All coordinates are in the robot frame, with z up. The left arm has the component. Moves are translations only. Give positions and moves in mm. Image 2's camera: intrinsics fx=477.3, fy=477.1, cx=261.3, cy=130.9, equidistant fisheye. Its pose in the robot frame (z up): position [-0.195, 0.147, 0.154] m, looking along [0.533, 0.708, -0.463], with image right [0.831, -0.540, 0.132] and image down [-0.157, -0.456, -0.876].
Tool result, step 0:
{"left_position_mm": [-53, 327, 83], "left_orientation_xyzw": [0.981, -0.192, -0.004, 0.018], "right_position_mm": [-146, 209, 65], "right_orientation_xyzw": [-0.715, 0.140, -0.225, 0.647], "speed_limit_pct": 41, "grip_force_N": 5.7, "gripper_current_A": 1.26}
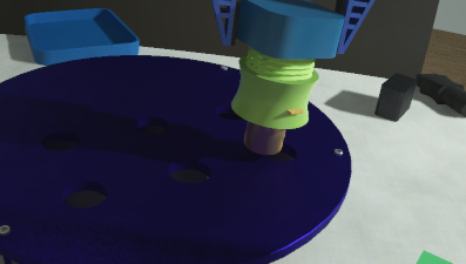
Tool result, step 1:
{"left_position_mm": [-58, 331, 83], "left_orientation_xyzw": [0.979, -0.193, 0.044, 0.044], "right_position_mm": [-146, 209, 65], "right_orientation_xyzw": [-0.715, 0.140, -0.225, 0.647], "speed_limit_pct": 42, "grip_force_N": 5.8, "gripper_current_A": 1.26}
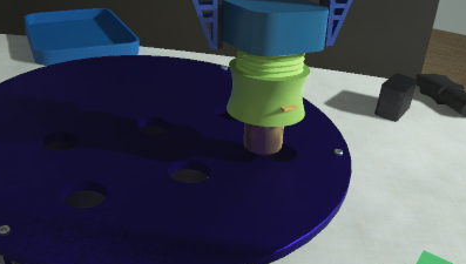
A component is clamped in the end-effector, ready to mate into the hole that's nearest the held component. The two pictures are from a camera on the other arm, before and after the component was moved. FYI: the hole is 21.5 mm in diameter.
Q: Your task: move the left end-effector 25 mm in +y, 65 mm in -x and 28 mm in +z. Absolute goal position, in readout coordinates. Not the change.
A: [-123, 356, 111]
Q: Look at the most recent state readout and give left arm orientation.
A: [0.979, -0.193, 0.044, 0.044]
